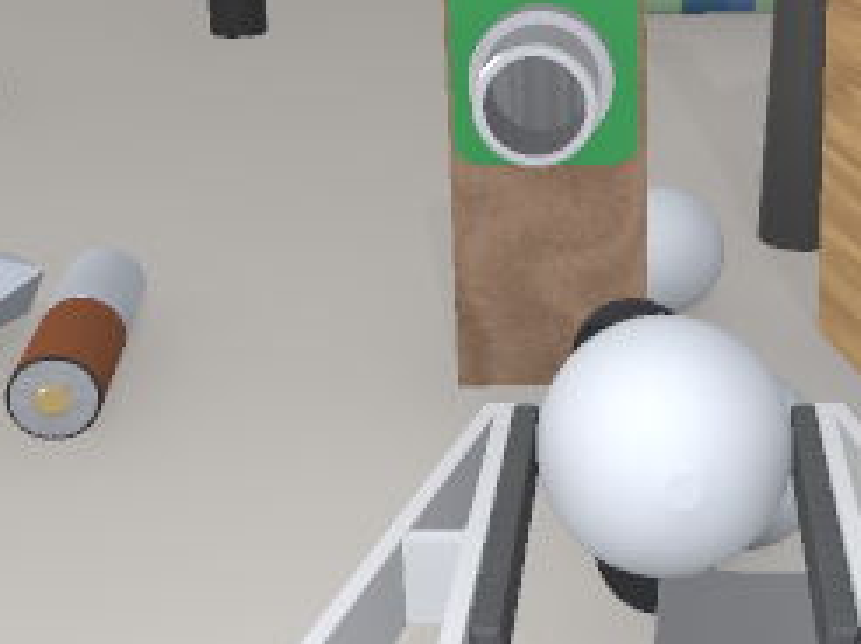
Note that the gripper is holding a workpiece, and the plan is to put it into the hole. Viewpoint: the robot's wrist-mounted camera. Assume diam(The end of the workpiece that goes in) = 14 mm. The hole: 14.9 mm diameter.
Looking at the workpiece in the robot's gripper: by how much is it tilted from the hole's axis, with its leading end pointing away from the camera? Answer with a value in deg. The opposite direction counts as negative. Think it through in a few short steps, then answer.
Leading end at [630, 354]
30 mm back along its center line: [666, 445]
If it were straight, that would be at [630, 485]
The difference has a component of 40.4 px toward the camera
At about 9.64 px/mm, that's 40.4 / 9.64 = 4.2 mm
Its rear end leans asin(4.2 / 30) = 8° that way, so its leading end points away from the camera
Answer: 8
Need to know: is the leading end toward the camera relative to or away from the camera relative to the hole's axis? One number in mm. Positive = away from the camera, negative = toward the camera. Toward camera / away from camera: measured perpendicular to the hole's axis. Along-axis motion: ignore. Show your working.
Leading end at [630, 354], hole at [535, 106]
Gap along the axis ≈ 51.2 mm
Pushed straight in, it lands at [630, 210]
Its miss has a component of 94.0 px away from the camera
Scale that way ≈ 6.6 px/mm
Offset = 94.0 / 6.6 = 14.2 mm
Answer: 14.2
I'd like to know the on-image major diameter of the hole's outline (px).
103
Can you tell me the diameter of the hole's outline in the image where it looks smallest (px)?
99
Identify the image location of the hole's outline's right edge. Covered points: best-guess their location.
[586, 111]
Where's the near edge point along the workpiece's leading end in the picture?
[636, 297]
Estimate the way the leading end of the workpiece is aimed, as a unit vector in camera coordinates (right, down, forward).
[-0.13, -0.13, 0.98]
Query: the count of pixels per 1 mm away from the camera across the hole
6.7
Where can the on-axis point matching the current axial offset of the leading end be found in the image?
[506, 222]
